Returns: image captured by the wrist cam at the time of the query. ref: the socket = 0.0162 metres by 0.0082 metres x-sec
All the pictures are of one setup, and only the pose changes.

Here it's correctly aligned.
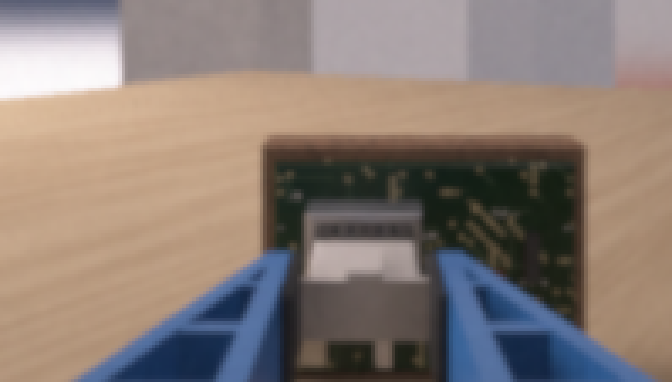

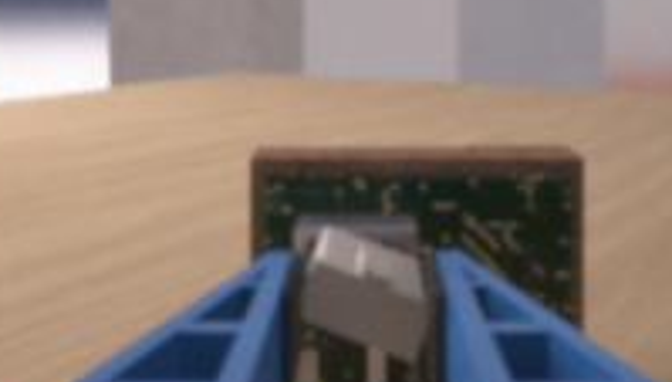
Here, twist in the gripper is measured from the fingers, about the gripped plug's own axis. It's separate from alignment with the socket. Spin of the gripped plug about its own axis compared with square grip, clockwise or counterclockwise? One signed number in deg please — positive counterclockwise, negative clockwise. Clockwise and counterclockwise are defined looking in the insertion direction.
-21
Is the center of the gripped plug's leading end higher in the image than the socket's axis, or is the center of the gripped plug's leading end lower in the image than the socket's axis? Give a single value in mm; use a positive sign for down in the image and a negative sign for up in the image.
-1
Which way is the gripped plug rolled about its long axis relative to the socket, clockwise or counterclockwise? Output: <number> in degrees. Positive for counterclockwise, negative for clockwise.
-21
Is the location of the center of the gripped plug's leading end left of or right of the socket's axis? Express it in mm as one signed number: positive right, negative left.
1
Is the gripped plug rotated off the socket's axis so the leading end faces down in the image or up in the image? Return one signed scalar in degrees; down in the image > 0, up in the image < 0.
0
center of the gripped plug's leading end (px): [364, 264]
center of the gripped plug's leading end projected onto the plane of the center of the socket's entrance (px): [363, 255]

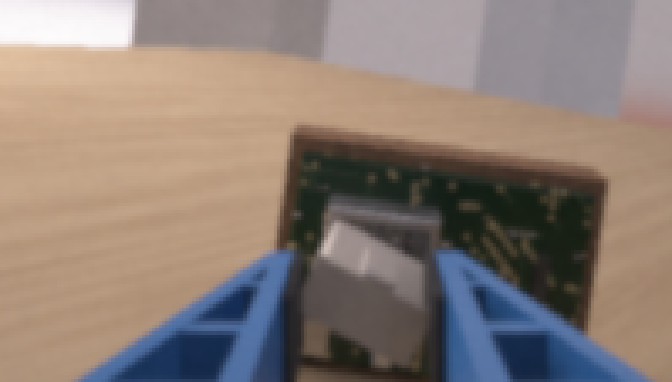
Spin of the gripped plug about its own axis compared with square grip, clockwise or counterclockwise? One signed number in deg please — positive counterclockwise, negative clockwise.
-27
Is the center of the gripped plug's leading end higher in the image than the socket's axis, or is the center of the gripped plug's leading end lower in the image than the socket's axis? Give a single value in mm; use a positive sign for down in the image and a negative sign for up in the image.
-1
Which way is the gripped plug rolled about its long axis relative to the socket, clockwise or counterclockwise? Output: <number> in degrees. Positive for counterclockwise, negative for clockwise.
-19
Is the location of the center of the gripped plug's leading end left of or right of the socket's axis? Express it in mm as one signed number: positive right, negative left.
-1
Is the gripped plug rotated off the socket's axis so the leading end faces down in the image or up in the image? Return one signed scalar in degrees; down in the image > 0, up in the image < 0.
-1
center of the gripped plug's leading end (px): [370, 263]
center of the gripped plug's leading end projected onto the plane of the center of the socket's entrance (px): [371, 241]
